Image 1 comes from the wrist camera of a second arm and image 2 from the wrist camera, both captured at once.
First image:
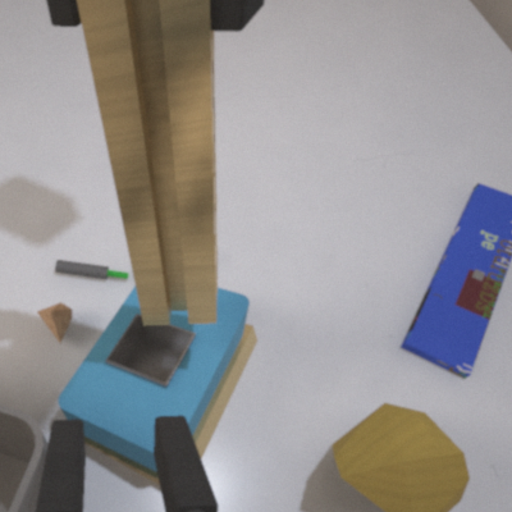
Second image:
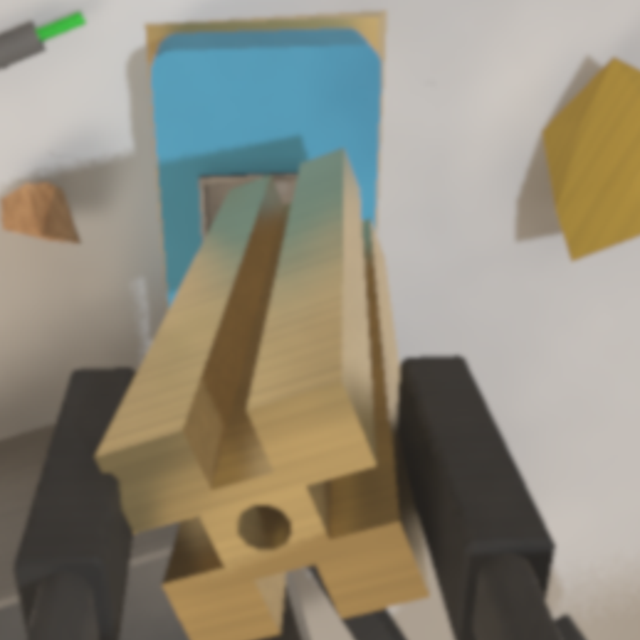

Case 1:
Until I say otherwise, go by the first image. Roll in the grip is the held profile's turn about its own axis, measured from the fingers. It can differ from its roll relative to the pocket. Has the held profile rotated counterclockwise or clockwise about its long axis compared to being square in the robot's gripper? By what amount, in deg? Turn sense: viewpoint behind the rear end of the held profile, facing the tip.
counterclockwise, 21°
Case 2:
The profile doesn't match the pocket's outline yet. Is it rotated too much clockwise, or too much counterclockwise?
It's rotated too much counterclockwise.
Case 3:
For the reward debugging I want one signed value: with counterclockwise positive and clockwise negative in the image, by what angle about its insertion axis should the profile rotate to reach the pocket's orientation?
-21°
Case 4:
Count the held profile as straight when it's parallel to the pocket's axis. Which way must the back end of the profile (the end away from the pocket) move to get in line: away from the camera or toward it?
Toward it
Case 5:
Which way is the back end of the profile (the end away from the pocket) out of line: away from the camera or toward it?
Away from the camera
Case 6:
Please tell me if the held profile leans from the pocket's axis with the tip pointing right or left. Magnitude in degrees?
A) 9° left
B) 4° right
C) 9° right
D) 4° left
B
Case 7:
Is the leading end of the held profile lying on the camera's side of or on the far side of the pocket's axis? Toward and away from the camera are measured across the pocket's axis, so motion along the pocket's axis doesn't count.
far side
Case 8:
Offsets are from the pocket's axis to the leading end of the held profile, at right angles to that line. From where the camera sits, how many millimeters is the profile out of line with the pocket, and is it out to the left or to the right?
15.6 mm, to the right
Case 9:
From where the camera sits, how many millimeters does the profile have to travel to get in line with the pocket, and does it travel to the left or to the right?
15.6 mm, to the left
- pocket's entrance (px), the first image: (150, 346)
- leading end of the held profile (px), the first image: (181, 300)
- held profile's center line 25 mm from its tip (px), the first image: (176, 251)
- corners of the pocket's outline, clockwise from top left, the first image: (137, 315), (192, 333), (164, 382), (108, 359)
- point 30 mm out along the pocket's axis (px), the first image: (145, 305)
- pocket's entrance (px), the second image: (260, 232)
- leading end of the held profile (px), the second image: (307, 223)
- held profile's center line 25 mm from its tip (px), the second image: (302, 256)
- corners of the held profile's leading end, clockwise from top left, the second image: (229, 189), (343, 147), (385, 257), (273, 295)
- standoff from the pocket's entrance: 24.7 mm
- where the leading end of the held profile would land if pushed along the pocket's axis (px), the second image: (299, 189)
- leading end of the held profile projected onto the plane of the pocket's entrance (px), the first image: (182, 335)
